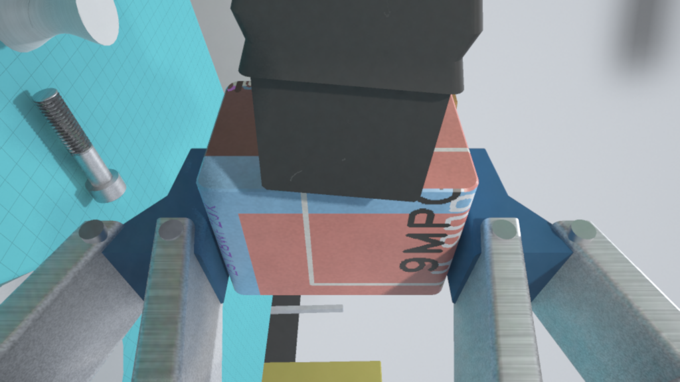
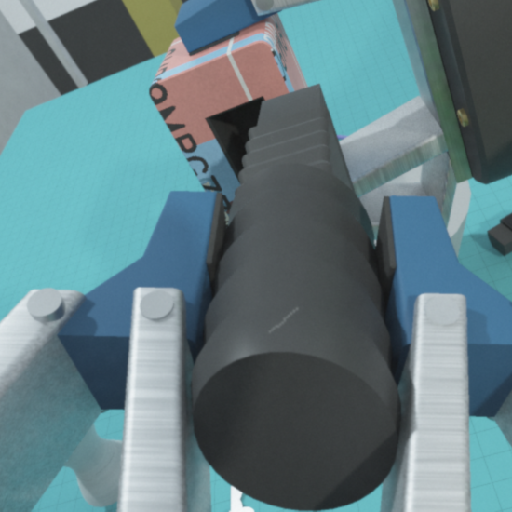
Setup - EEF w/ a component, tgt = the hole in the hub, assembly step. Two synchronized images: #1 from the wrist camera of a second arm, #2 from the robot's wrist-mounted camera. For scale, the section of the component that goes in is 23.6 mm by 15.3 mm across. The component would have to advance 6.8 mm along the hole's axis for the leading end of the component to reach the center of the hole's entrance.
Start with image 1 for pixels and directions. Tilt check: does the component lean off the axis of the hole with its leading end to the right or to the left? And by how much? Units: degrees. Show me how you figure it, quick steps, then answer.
Leading end at (343,163)
20 mm back along its center line: (353,49)
If it were straight, that would be at (343,49)
The difference has a component of 9.5 px to the right
At about 7.78 px/mm, that's 9.5 / 7.78 = 1.2 mm
Its back end leans asin(1.2 / 20) = 3° that way, so its leading end points to the left
=> Left, 3 degrees
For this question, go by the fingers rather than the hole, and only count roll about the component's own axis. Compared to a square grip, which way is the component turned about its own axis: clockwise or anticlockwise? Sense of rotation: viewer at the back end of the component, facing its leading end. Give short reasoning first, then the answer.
Across its leading end, its midline runs from (274,157) to (411,169)
Square in the fingers, that would run from (281,143) to (408,185)
So it's rolled about 19° anticlockwise
=> Anticlockwise
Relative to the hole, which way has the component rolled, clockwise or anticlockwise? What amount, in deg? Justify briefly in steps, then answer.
Across its leading end, its midline runs from (274,157) to (411,169)
Matched to the hole, that would run from (274,160) to (411,166)
So it's rolled about 3° clockwise
=> Clockwise, 3 degrees
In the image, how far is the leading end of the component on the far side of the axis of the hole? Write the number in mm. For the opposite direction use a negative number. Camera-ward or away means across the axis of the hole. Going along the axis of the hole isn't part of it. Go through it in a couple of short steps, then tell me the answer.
Image 1: leading end at (343,163), hole at (333,132)
Image 2: leading end at (305,132), hole at (253,146)
Let g be the gap along the axis, d the offset away from image 1's camera, and s the offset to the right in image 1
s ≈ 1.7 mm
In image 1 it looks -5.0 mm out along the axis: 0.77 g + 0.63 d - 0.01 s = -5.0
In image 2 it looks 13.0 mm across the axis (right is positive): -0.86 d - 0.52 s = 13.0
Solving: g = 6.7 mm, d = -16.1 mm
=> -16.1
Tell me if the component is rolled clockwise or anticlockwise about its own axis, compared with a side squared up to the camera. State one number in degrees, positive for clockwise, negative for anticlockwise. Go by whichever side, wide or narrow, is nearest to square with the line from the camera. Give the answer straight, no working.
0
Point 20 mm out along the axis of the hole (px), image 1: (332,38)
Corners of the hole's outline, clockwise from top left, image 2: (208,119), (261,99), (295,172), (246,189)
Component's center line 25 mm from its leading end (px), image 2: (304,175)
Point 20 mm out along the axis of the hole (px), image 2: (249,183)
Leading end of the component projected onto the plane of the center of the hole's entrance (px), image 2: (305,121)
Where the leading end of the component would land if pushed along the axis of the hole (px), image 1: (342,191)
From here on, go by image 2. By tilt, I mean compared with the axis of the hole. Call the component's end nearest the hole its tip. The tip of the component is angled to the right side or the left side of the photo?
It is angled to the right side.
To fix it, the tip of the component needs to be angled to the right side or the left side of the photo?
It needs to be angled to the left side.
